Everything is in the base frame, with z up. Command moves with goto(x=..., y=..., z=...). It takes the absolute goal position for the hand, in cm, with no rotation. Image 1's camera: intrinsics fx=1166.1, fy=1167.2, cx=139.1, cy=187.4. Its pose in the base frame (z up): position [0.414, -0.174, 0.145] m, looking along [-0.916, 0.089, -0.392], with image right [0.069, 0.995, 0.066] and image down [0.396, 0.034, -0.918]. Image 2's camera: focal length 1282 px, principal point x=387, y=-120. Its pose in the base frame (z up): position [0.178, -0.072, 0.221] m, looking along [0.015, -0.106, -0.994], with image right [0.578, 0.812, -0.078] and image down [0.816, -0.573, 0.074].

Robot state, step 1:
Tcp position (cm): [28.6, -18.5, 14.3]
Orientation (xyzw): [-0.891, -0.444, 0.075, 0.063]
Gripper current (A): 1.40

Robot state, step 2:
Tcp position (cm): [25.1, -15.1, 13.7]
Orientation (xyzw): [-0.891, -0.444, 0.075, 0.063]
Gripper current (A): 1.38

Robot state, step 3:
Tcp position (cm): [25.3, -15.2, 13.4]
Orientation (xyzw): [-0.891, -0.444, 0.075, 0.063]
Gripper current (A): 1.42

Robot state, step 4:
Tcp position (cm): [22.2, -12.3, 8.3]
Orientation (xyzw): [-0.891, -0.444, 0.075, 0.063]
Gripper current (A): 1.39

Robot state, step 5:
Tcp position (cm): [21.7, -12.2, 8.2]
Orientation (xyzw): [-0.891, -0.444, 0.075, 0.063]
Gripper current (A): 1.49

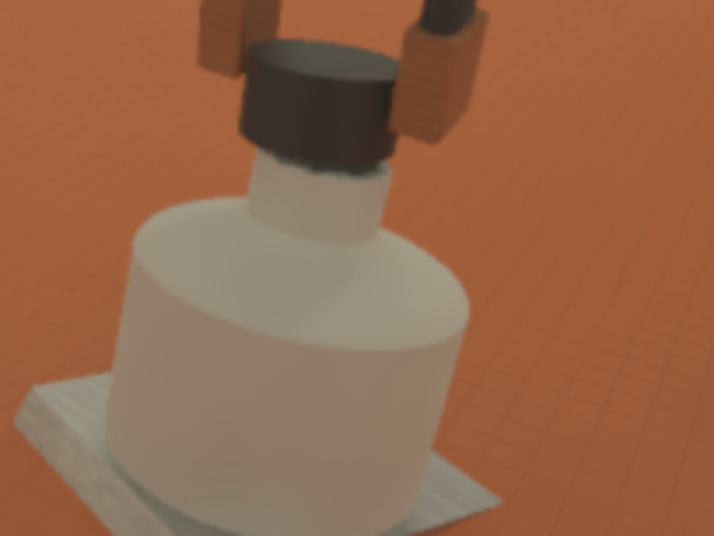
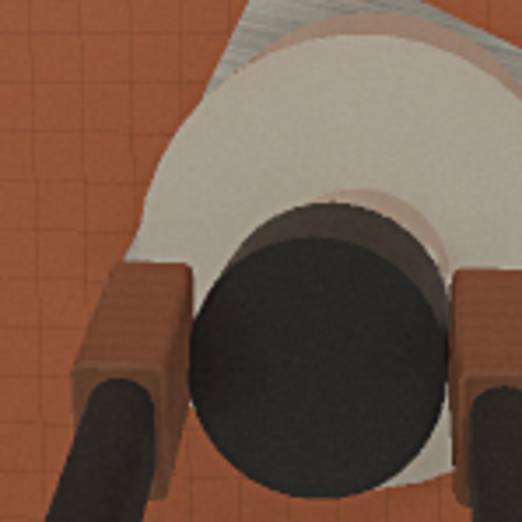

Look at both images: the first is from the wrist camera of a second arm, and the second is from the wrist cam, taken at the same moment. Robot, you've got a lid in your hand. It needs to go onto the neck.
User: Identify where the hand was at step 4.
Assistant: [22.2, -12.3, 8.3]
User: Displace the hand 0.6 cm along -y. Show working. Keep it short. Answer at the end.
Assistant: Now at [21.7, -12.2, 8.2]
Move by [0.0, -0.6, 0.0]
x: 21.7 + 0.0 = 21.7
y: -12.2 - 0.6 = -12.8
z: 8.2 + 0.0 = 8.2
So: goto(x=21.7, y=-12.8, z=8.2)
